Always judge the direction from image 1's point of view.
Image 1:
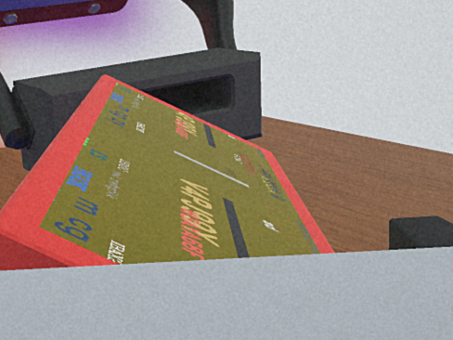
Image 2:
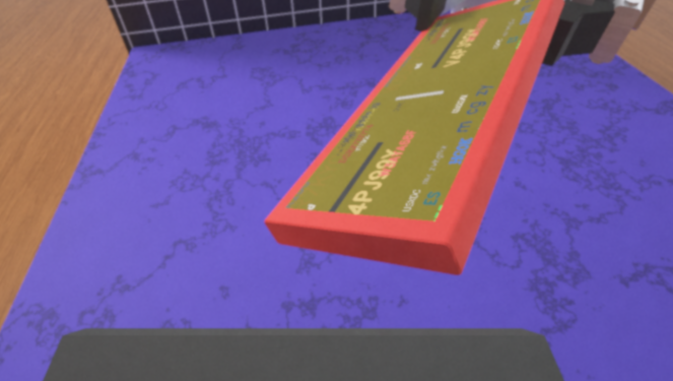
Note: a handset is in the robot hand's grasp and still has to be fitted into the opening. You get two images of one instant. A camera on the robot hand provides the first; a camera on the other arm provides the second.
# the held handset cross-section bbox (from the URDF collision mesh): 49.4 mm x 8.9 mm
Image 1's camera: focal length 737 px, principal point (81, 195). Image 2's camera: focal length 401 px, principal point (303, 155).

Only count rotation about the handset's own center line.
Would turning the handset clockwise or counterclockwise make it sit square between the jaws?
Counterclockwise
